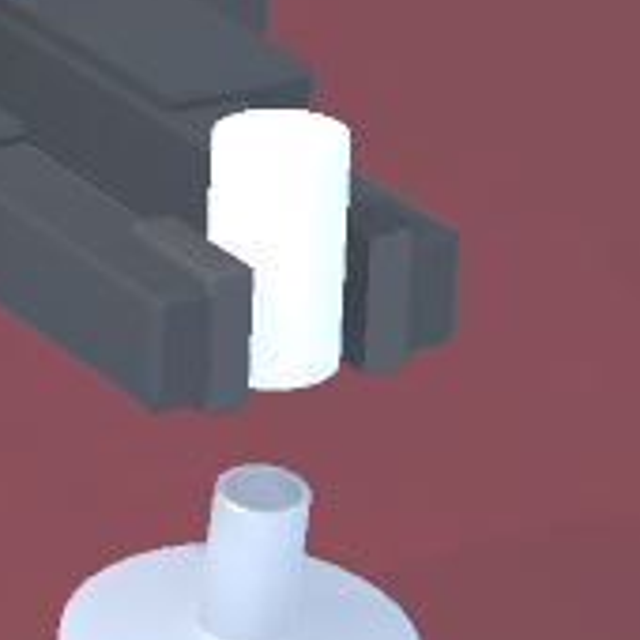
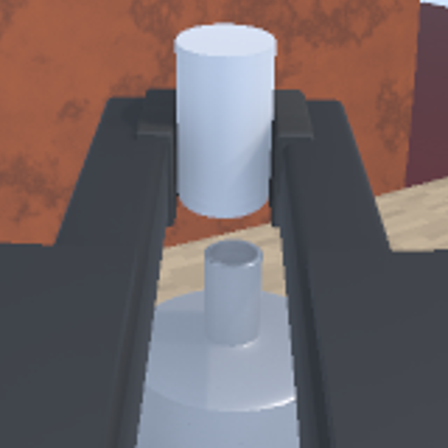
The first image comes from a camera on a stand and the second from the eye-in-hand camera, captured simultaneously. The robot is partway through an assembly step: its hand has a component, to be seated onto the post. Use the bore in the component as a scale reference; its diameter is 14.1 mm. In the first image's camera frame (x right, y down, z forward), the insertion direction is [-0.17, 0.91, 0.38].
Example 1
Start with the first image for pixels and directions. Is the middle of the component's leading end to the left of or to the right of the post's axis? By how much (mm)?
left, 1.2 mm

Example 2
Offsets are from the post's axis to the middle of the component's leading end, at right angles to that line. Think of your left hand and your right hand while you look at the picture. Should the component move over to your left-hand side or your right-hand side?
It should move over to the right-hand side.

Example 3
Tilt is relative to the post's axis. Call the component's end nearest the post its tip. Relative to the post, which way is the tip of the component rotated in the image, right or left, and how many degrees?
Right, 5 degrees

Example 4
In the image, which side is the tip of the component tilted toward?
Right

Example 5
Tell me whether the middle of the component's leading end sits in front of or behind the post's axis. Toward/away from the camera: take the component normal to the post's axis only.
behind
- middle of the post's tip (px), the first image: [263, 489]
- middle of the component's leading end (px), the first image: [271, 362]
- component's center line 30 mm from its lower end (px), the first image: [281, 140]
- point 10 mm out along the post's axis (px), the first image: [272, 420]
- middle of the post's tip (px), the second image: [233, 252]
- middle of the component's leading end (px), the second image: [223, 194]
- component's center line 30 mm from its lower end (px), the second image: [225, 44]
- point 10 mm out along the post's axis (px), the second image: [234, 208]
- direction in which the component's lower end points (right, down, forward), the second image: [0.01, 0.89, 0.46]
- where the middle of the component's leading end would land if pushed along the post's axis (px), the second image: [222, 264]
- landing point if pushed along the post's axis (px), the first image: [256, 466]
